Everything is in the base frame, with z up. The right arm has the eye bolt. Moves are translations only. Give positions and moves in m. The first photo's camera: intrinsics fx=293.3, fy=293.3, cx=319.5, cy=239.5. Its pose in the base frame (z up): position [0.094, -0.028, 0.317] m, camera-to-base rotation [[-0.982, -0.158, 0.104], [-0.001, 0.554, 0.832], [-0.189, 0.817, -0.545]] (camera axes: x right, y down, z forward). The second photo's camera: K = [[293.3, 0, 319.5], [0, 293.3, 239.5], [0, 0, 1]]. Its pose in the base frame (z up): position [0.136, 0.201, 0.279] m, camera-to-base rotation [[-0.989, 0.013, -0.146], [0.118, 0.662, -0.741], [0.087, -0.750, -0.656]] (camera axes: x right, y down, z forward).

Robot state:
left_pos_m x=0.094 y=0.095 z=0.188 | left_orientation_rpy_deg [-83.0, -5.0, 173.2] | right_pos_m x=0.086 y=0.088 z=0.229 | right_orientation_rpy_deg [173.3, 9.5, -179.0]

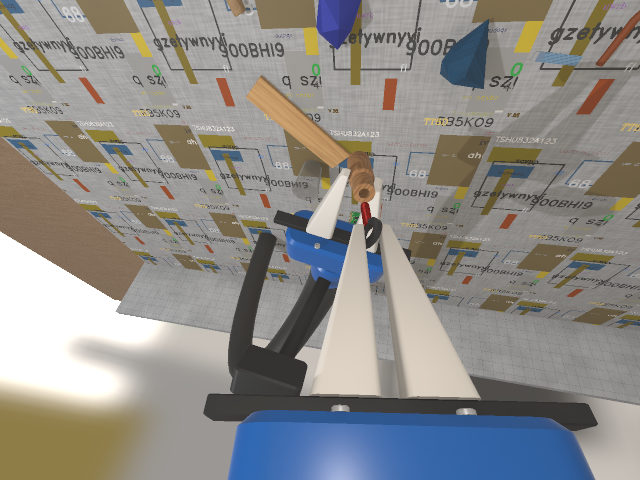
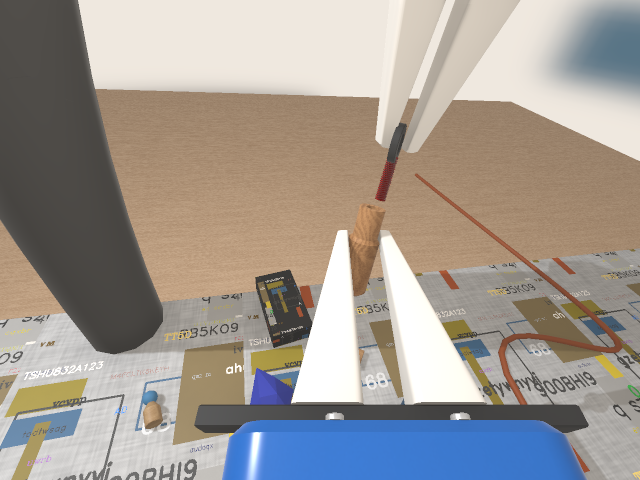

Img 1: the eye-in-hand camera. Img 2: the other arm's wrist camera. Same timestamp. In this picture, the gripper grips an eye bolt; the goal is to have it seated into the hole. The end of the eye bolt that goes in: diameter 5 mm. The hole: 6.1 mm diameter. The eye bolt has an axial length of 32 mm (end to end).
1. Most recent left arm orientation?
[-83.0, -5.0, 173.2]
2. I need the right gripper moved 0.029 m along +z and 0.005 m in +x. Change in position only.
x=0.005 y=0.000 z=0.029
